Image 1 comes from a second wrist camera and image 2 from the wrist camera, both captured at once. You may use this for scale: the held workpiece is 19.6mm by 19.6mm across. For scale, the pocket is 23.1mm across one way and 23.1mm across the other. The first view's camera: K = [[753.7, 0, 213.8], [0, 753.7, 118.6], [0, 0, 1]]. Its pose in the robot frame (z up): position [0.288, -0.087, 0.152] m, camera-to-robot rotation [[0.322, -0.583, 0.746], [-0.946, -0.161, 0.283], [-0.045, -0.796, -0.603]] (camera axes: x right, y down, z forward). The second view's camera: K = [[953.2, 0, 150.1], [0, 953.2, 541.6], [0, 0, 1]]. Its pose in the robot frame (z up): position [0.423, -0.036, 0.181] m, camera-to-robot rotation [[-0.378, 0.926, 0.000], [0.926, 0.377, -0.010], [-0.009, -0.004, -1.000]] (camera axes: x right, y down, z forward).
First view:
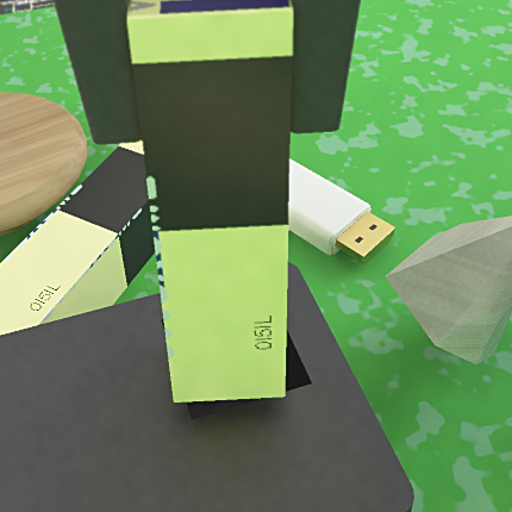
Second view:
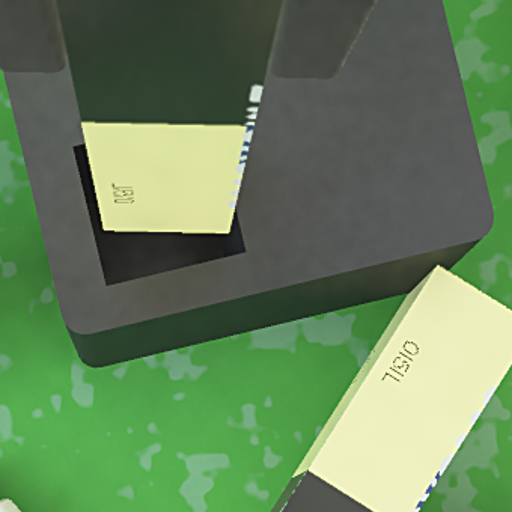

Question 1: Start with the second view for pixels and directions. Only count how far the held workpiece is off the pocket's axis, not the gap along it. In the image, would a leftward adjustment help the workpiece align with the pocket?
Yes
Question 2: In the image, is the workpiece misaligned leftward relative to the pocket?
No
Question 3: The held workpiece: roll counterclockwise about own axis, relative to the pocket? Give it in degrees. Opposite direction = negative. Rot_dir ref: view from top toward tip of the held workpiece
-15
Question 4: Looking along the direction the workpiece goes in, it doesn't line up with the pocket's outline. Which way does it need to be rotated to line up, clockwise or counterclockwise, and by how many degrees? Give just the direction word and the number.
counterclockwise 15
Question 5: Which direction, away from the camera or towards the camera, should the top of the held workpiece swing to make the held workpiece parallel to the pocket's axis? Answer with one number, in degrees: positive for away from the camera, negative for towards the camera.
2
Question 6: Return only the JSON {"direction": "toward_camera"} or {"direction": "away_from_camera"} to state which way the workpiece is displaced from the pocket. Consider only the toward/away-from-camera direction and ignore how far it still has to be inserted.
{"direction": "away_from_camera"}
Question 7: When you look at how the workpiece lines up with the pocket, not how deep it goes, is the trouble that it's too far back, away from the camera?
Yes
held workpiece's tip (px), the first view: (226, 354)
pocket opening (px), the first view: (233, 350)
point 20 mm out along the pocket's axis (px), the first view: (229, 281)
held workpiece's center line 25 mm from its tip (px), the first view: (222, 259)
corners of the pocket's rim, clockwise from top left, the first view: (161, 319), (268, 290), (312, 383), (191, 420)
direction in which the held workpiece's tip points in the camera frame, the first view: [0.04, 0.82, 0.58]
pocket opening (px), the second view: (159, 199)
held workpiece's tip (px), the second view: (168, 169)
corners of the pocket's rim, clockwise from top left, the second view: (72, 146), (212, 112), (246, 252), (106, 286)
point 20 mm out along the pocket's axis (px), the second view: (159, 147)
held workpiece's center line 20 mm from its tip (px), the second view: (168, 115)
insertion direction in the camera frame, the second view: [0.01, 0.00, 1.00]
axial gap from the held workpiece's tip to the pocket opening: 4 mm
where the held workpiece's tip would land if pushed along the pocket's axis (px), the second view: (167, 178)
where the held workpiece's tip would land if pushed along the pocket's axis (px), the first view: (227, 365)
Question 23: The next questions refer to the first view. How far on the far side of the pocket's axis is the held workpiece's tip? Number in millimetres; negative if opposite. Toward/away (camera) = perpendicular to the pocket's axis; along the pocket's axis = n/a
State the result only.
-3
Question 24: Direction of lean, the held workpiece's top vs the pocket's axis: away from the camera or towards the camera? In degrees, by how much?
2° away
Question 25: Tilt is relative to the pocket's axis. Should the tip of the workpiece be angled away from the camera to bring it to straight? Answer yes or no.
yes
